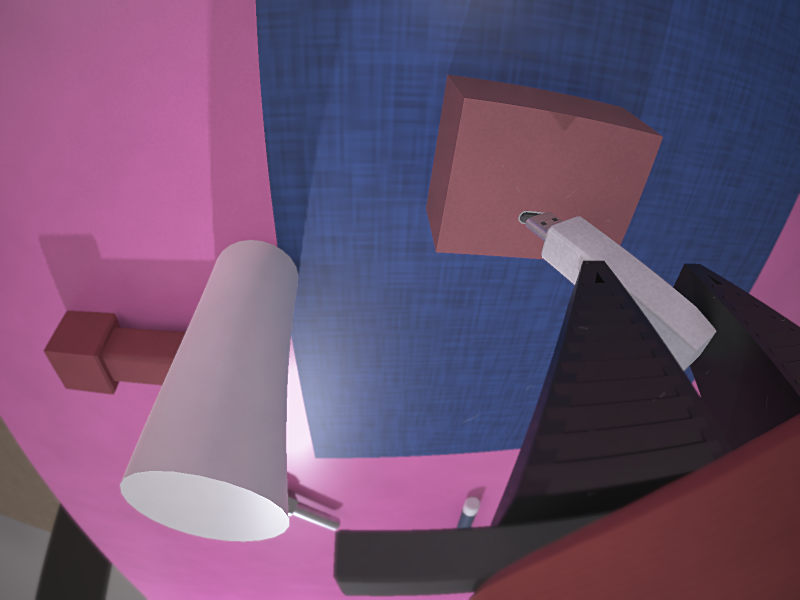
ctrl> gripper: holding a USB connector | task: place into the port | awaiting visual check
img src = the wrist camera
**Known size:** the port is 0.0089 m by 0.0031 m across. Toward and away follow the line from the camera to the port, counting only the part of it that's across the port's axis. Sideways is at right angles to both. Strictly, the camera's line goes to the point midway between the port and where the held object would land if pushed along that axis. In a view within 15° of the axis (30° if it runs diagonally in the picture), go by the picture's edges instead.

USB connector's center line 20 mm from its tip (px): (604, 270)
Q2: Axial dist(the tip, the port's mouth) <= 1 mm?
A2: No
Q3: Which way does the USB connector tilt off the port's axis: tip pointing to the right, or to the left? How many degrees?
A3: 20° left
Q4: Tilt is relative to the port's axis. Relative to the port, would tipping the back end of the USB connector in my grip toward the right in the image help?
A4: No
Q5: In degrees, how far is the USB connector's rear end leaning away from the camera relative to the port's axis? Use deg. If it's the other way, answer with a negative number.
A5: +19
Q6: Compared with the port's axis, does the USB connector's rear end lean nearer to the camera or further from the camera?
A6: Further
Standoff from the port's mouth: 12.2 mm
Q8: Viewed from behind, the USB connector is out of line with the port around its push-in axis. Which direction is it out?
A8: Counterclockwise
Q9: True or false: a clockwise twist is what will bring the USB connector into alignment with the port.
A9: True
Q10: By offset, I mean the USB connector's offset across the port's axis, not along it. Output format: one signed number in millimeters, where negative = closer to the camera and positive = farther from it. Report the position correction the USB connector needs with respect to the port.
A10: 8.8
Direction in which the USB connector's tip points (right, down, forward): [-0.51, -0.60, 0.61]
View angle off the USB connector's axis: 59°
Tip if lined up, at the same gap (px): (551, 245)
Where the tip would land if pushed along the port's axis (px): (522, 192)
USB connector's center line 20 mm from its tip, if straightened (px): (569, 274)
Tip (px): (537, 218)
